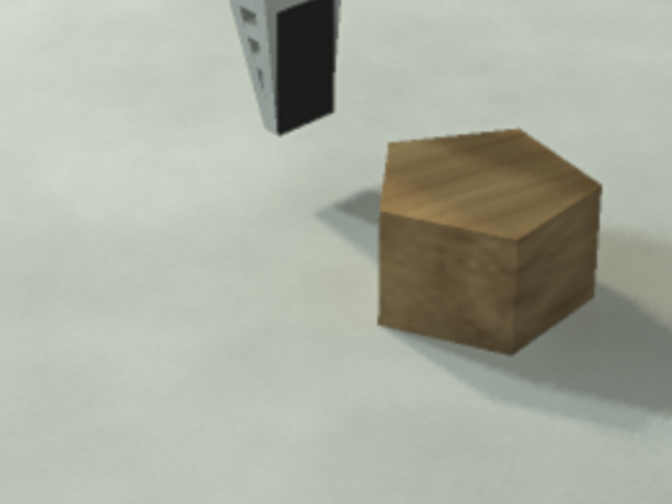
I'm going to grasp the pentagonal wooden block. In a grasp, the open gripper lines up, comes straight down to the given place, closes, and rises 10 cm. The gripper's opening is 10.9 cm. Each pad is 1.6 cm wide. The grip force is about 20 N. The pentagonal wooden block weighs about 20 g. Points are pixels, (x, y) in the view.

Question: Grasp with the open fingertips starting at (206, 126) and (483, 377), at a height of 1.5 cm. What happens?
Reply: A finger catches its edge, and pushes it aside.
